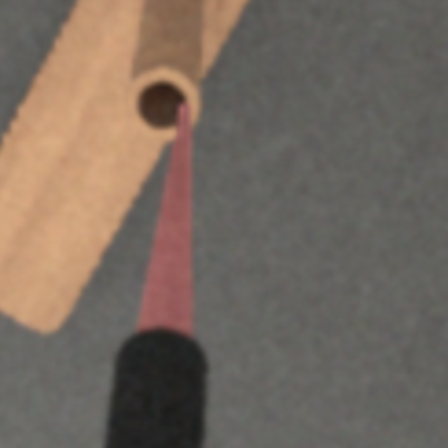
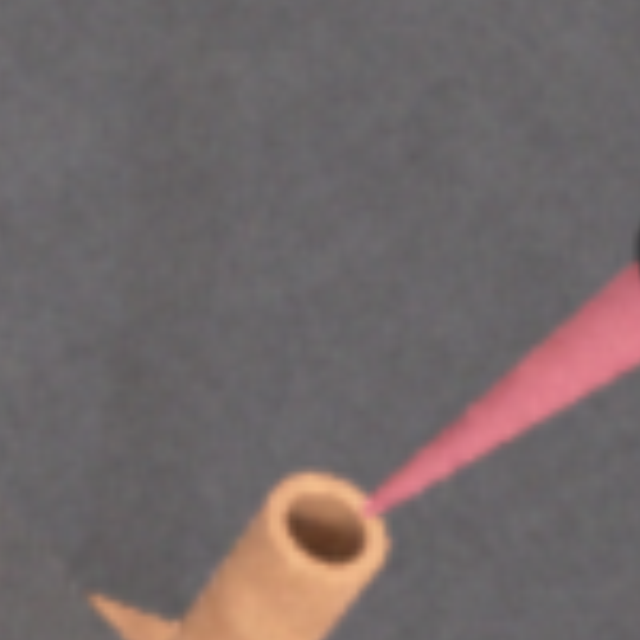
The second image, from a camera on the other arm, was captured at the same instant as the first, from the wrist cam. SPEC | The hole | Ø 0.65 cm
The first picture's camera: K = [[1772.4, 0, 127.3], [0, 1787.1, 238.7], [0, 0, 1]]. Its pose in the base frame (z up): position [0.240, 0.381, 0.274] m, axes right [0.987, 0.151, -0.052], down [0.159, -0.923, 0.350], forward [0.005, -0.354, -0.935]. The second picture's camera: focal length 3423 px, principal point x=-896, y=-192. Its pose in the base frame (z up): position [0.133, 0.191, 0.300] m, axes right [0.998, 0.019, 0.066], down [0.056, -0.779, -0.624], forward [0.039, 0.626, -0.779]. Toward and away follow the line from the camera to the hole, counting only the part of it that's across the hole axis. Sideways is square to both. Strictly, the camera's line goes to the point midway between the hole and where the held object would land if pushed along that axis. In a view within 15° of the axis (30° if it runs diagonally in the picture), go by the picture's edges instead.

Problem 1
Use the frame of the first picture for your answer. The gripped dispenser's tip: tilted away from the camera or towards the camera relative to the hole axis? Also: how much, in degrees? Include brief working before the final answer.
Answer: If it were straight, the gripped dispenser would be seen about 16° from end-on
It's seen about 27° from end-on
Its tail end leans 27 - 16 = 11° away from the camera, so its tip points towards the camera
Answer: Towards, 11°
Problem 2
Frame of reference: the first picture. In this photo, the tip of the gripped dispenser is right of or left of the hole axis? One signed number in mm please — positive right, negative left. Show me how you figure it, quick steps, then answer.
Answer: Tip at x=186, y=105, hole at x=162, y=105
Gap along the axis ≈ 1.6 mm
Pushed straight in, it lands at x=186, y=102
Its miss has a component of 23.7 px right
Scale that way ≈ 7.99 px/mm
Offset = 23.7 / 7.99 = 3.0 mm
Answer: +3.0
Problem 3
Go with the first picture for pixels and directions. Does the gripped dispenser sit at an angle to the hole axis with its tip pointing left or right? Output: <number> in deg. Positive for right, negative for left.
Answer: 0
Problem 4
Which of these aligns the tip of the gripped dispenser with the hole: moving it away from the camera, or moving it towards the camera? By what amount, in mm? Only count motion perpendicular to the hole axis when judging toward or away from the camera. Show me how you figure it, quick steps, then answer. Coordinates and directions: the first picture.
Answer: The first picture: tip at x=186, y=105, hole at x=162, y=105
The second picture: tip at x=367, y=510, hole at x=326, y=528
Let g be the gap along the axis, d the offset away from the first picture's camera, and s the offset to the right in the first picture
s ≈ 3.0 mm
In the first picture it looks -0.3 mm out along the axis: 0.28 g + 0.96 d - 0.02 s = -0.3
In the second picture it looks 3.0 mm out along the axis: 0.57 g - 0.58 d + 0.58 s = 3.0
Solving: g = 1.5 mm, d = -0.7 mm
Answer: Away, 0.7 mm
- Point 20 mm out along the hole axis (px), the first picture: x=156, y=154
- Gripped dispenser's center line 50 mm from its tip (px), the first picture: x=164, y=334
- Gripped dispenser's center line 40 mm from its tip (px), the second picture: x=598, y=343
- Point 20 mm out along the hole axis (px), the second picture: x=418, y=404
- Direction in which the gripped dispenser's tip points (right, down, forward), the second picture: [-0.07, 0.47, 0.88]
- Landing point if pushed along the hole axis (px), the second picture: x=360, y=519
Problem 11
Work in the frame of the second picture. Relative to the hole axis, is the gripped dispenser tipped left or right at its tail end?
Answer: Right
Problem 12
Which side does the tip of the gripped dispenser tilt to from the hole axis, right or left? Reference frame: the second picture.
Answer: Left
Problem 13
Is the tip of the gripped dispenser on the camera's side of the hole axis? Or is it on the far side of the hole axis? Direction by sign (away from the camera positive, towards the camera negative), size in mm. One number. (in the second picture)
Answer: +2.6
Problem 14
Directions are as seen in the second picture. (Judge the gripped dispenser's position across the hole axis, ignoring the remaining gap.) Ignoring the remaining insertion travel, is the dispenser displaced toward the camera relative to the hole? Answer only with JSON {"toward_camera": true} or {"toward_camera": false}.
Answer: {"toward_camera": false}
